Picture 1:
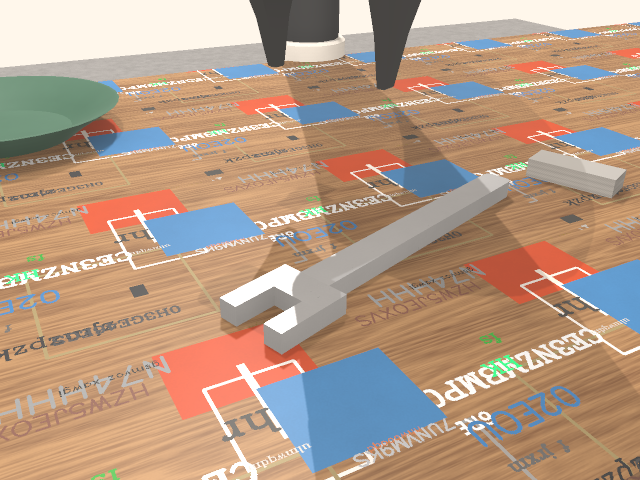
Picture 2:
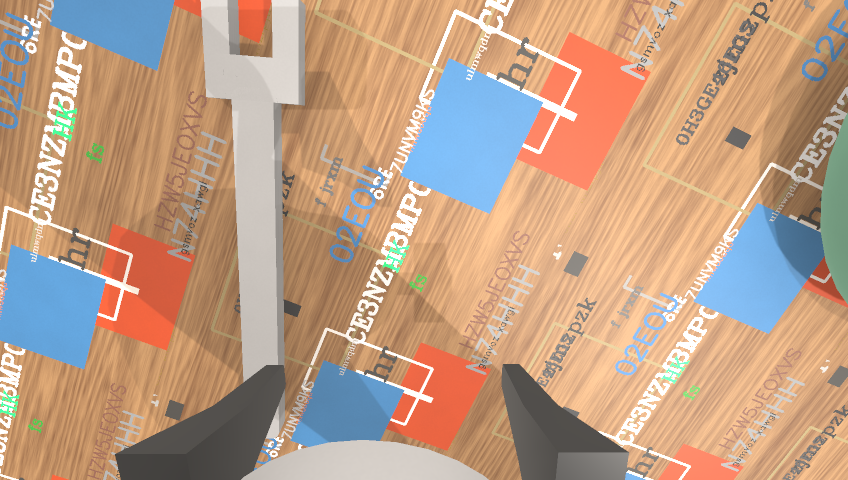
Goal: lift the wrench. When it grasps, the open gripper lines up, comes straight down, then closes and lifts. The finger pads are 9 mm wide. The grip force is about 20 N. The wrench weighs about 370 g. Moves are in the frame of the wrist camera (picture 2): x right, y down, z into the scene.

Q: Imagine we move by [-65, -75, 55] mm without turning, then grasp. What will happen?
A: It's held firmly, and lifts cleanly.

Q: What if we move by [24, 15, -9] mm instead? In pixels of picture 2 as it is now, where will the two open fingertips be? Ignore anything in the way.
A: [351, 430] and [584, 429]

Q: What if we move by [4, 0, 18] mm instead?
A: [311, 359] and [503, 359]
